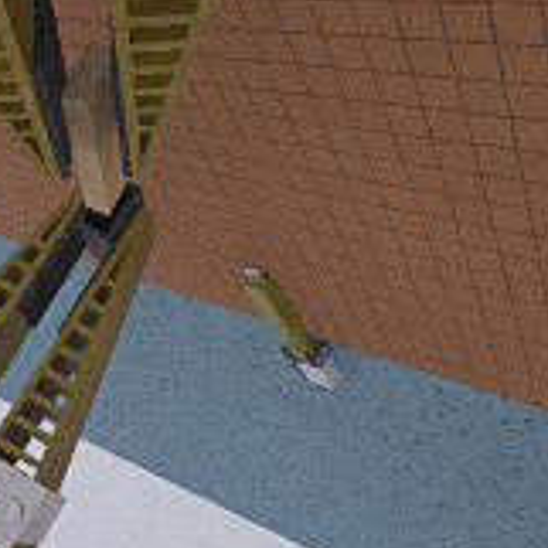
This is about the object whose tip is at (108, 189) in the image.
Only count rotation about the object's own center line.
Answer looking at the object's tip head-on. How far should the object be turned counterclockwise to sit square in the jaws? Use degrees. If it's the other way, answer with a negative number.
-26
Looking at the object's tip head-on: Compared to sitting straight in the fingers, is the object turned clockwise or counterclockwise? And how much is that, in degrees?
Counterclockwise, 26 degrees
